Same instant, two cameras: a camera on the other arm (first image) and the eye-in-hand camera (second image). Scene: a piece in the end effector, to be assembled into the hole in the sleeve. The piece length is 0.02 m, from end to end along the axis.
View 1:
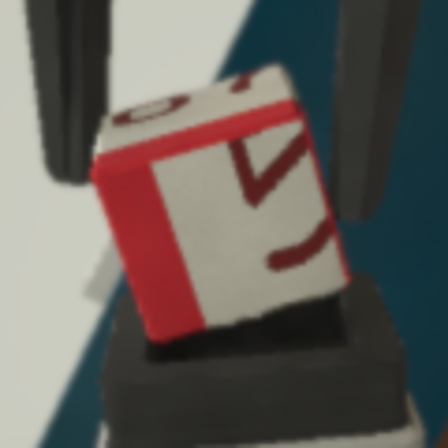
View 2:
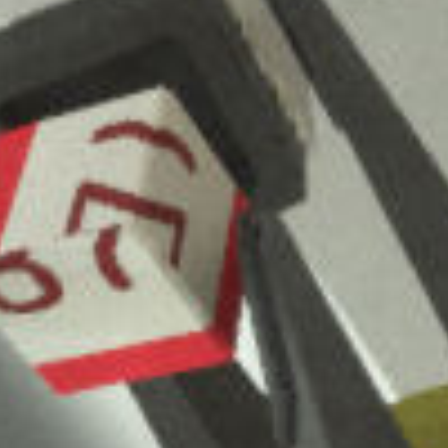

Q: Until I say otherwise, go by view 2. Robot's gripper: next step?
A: Tilt the piece's back end 7° to the right and 11° nearer to the camera, pivoting on its leading end. Then push it straight in.
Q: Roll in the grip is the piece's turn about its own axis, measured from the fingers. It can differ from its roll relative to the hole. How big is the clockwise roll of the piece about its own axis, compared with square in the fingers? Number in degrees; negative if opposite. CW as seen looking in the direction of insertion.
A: -27
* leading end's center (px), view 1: (246,279)
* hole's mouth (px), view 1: (249,320)
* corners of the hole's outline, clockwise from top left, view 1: (153,298), (340,282), (361,345), (142,365)
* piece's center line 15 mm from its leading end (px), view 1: (207,158)
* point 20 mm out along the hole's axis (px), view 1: (234,149)
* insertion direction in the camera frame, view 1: [0.06, 0.94, 0.34]
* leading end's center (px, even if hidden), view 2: (127,175)
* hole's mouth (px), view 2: (129,148)
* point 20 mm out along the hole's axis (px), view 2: (121,260)
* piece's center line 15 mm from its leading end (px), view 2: (102,279)
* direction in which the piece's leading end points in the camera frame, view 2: [0.13, -0.66, 0.74]
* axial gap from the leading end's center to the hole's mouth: 0.5 cm
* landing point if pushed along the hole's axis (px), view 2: (129,149)
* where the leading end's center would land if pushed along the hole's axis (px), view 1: (249,320)
